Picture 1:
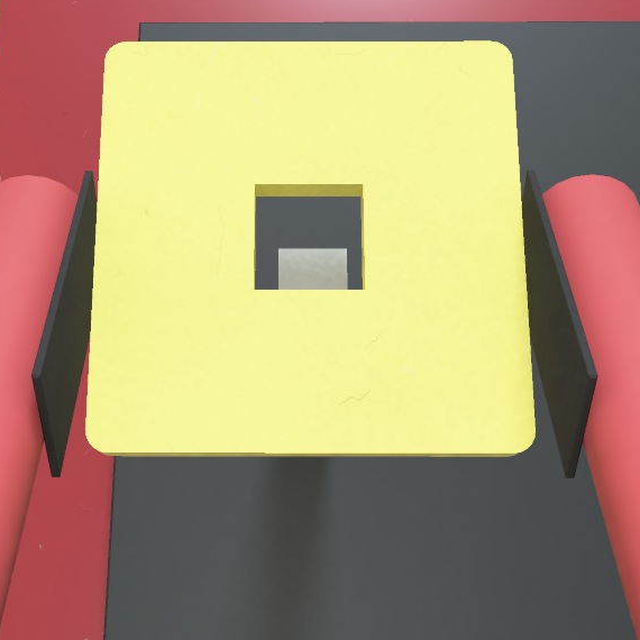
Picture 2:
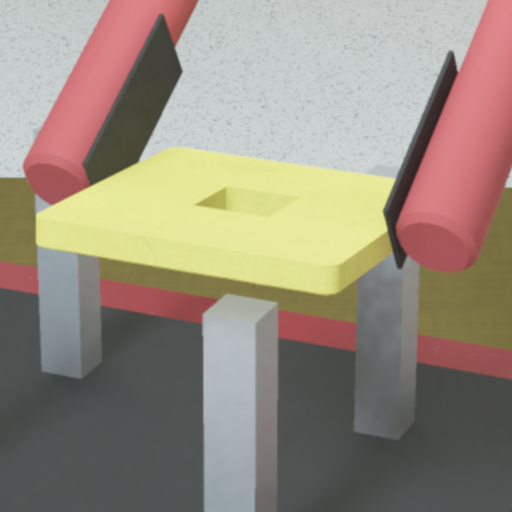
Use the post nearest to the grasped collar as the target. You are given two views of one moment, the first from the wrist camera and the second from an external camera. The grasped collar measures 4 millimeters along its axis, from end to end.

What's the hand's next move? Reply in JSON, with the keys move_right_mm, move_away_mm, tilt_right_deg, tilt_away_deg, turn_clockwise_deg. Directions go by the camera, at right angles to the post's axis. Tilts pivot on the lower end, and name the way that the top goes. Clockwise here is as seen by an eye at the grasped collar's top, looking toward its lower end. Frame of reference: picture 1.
{"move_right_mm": 0.6, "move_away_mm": 0.4, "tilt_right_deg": 0, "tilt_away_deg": 5, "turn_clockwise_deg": 0}
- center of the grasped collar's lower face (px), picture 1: [308, 246]
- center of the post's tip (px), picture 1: [312, 280]
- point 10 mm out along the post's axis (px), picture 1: [314, 250]
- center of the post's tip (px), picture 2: [240, 308]
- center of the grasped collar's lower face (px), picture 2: [246, 229]
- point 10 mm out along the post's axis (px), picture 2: [240, 242]
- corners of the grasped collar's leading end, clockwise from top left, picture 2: [29, 246], [171, 172], [447, 213], [334, 297]
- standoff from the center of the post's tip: 12 mm
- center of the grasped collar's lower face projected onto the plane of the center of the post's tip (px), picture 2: [246, 308]
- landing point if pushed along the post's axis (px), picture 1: [307, 283]

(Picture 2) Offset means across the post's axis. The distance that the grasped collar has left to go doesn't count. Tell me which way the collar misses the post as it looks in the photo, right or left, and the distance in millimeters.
Right, 1 millimeter

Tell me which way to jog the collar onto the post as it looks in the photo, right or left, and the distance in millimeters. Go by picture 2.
Left, 1 millimeter

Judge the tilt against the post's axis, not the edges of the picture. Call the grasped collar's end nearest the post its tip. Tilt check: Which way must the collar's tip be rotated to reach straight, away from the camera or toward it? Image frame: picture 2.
The tip must be rotated 5° away from the camera.
